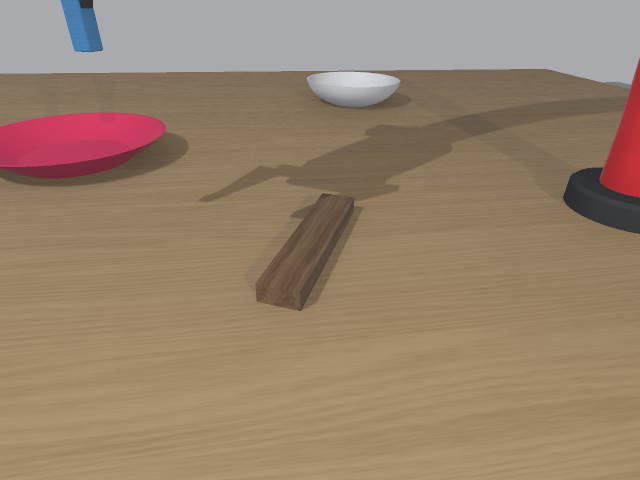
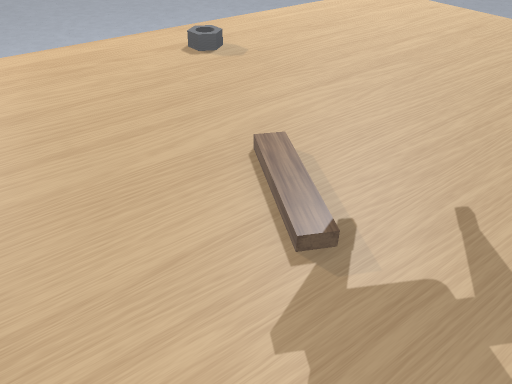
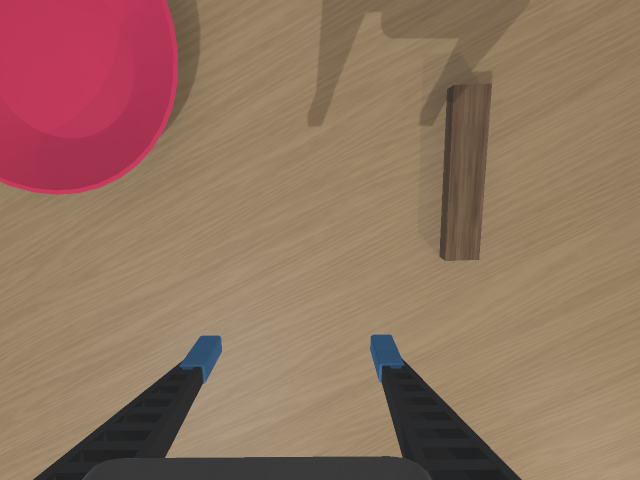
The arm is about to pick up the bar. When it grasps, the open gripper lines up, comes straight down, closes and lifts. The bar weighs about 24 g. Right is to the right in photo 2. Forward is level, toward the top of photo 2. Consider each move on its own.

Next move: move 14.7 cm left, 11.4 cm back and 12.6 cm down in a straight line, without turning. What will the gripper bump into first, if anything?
The bar

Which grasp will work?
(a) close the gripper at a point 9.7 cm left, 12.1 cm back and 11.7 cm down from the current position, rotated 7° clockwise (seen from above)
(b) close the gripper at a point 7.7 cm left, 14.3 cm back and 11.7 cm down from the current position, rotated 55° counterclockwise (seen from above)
(a)

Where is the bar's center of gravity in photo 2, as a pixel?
(289, 182)
